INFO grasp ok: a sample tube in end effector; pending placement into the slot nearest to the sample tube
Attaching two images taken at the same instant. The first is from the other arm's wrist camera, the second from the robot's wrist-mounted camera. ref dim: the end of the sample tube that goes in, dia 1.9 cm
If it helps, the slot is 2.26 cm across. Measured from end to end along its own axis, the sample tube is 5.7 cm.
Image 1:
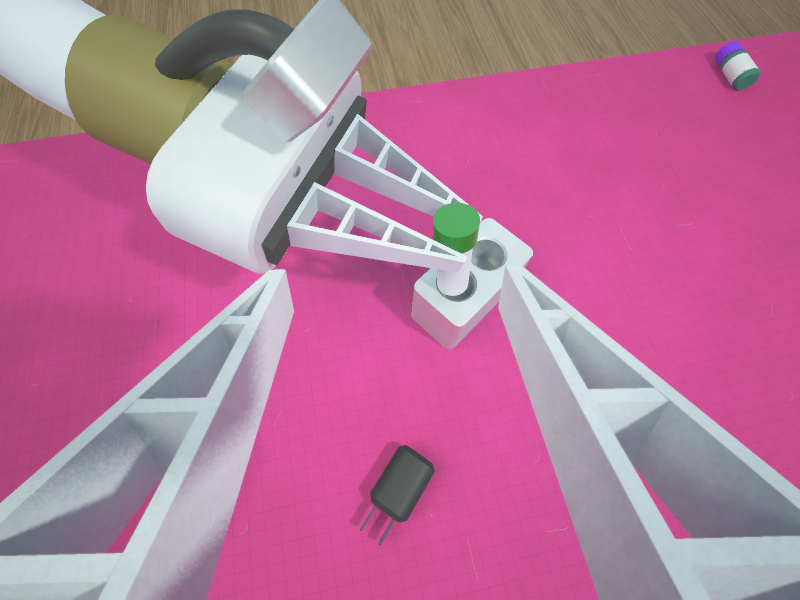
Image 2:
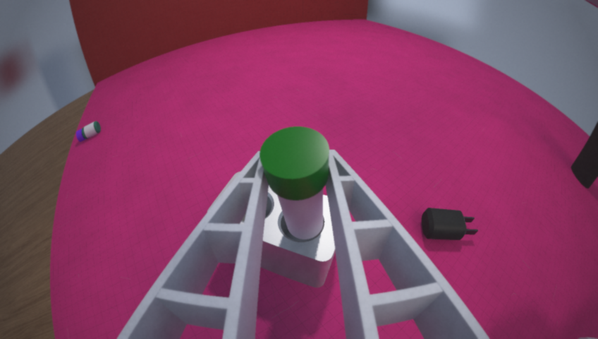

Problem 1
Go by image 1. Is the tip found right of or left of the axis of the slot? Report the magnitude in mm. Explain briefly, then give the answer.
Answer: Tip at (452, 283), slot at (456, 283)
Gap along the axis ≈ 1.5 mm
Pushed straight in, it lands at (452, 284)
Its miss has a component of 3.7 px left
Scale that way ≈ 1.63 px/mm
Offset = 3.7 / 1.63 = 2.3 mm
Answer: Left, 2.3 mm
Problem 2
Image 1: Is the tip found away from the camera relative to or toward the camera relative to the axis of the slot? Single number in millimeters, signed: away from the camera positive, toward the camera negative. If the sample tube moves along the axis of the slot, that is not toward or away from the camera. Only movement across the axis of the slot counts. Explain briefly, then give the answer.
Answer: Image 1: tip at (452, 283), slot at (456, 283)
Image 2: tip at (305, 223), slot at (301, 221)
Let g be the gap along the axis, d the offset away from image 1's camera, and s the offset to the right in image 1
s ≈ -2.3 mm
In image 1 it looks -0.9 mm out along the axis: 0.46 g + 0.89 d + 0.01 s = -0.9
In image 2 it looks -1.0 mm out along the axis: 0.53 g - 0.08 d + 0.84 s = -1.0
Solving: g = 1.5 mm, d = -1.8 mm
Answer: -1.8
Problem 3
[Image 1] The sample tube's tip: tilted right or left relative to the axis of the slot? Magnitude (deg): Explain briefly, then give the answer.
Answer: Tip at (452, 283)
50 mm back along its center line: (455, 229)
If it were straight, that would be at (465, 239)
The difference has a component of 12.5 px left
At about 2.0 px/mm, that's 12.5 / 2.0 = 6.2 mm
Its top leans asin(6.2 / 50) = 7° that way, so its tip points right
Answer: Right, 7 degrees
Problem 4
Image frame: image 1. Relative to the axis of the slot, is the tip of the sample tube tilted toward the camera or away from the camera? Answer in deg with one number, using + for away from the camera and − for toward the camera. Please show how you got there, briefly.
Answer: If it were straight, the sample tube would be seen about 27° from end-on
It's seen about 33° from end-on
Its top leans 33 - 27 = 6° away from the camera, so its tip points toward the camera
Answer: -6
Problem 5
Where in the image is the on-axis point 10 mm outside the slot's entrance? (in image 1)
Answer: (458, 275)
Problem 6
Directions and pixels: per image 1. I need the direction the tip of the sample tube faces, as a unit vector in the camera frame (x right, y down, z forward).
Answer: [0.08, 0.51, 0.86]
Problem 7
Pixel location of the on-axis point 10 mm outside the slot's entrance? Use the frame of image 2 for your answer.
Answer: (301, 210)
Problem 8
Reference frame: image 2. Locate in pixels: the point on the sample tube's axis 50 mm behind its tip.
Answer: (296, 163)
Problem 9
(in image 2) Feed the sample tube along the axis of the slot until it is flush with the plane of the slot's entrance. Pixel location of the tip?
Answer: (305, 224)
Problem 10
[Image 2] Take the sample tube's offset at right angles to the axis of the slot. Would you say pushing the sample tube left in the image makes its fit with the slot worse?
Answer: No
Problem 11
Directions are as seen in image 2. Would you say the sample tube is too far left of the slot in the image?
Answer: No
